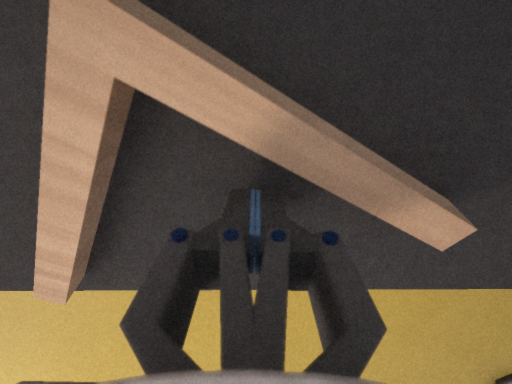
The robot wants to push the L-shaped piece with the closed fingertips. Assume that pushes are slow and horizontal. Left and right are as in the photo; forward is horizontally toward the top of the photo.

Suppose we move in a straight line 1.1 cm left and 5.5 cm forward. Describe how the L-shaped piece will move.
It slides, and turns counterclockwise by about 25° (seen from above).

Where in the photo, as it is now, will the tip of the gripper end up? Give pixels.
(214, 55)

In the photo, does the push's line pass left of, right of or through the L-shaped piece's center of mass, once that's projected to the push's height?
Right of it

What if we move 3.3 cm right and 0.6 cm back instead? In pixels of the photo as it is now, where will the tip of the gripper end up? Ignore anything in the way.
(334, 219)

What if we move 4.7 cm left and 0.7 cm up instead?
(132, 220)

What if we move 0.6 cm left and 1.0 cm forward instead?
(238, 190)

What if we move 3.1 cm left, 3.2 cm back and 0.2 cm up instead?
(190, 261)
